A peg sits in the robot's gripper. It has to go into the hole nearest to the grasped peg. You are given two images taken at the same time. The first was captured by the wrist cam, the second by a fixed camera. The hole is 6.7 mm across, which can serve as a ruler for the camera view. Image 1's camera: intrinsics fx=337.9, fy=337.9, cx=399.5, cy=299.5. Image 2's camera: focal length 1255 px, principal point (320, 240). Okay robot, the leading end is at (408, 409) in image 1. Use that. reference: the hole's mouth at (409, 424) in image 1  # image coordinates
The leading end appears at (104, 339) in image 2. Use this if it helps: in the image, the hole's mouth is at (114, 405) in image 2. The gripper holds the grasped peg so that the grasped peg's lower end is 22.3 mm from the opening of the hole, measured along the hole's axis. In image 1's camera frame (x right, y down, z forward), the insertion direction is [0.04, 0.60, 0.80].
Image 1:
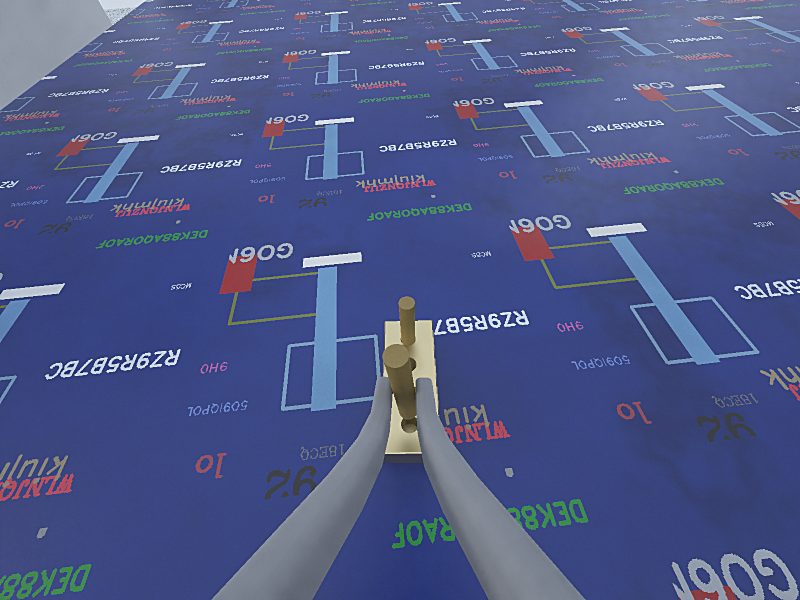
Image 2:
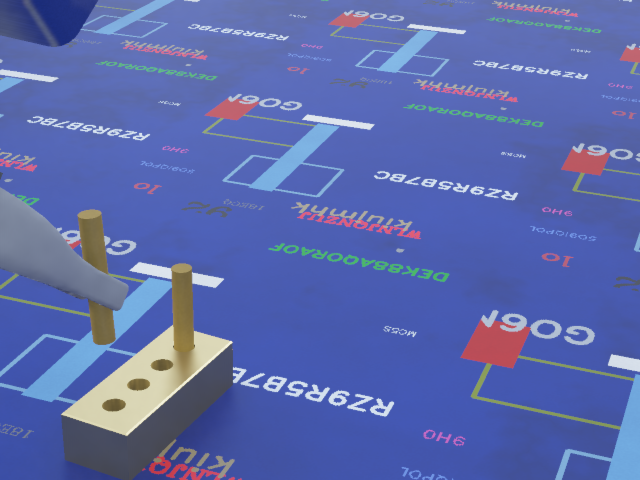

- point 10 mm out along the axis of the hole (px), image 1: (409, 415)
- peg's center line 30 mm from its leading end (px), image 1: (398, 368)
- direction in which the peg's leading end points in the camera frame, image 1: [0.10, 0.60, 0.80]
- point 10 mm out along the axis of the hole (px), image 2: (112, 374)
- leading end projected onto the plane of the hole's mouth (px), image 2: (108, 408)
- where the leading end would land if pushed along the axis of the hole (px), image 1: (409, 430)

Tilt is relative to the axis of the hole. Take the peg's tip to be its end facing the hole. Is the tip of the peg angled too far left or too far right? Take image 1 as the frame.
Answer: Too far right

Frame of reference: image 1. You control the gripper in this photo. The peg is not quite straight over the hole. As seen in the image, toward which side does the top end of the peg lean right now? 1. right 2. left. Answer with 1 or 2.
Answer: 2

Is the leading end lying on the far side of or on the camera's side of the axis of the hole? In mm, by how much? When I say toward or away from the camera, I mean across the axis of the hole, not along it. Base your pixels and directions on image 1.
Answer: camera's side, 2.2 mm
